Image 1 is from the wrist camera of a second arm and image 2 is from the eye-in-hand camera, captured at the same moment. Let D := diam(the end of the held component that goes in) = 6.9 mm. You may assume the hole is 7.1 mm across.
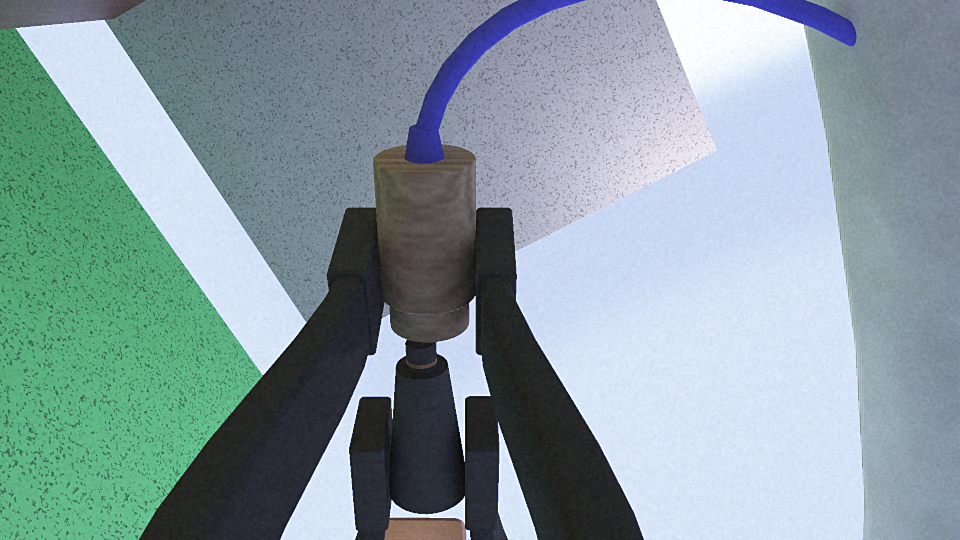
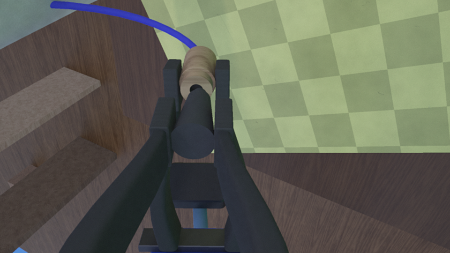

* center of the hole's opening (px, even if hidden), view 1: (429, 322)
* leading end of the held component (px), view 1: (420, 341)
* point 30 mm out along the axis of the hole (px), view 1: (433, 433)
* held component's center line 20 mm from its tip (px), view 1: (424, 415)
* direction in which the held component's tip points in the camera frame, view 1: [-0.02, -0.91, -0.42]
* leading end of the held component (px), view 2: (200, 93)
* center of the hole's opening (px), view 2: (196, 90)
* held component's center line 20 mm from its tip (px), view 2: (196, 114)
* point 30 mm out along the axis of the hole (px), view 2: (191, 121)
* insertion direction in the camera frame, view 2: [0.01, -0.57, 0.82]
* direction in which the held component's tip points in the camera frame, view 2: [0.02, -0.58, 0.81]
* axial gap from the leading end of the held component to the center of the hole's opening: 6 mm
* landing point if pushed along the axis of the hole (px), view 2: (200, 88)
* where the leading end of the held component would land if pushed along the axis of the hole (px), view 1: (419, 319)
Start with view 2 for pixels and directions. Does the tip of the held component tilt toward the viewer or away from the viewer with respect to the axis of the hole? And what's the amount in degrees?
1 deg toward
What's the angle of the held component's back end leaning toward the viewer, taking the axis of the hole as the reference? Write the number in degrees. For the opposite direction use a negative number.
-1
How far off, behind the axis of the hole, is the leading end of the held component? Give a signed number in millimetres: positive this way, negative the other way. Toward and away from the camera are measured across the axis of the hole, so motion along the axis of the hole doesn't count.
-2
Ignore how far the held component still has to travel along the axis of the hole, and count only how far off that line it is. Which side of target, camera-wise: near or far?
Near.
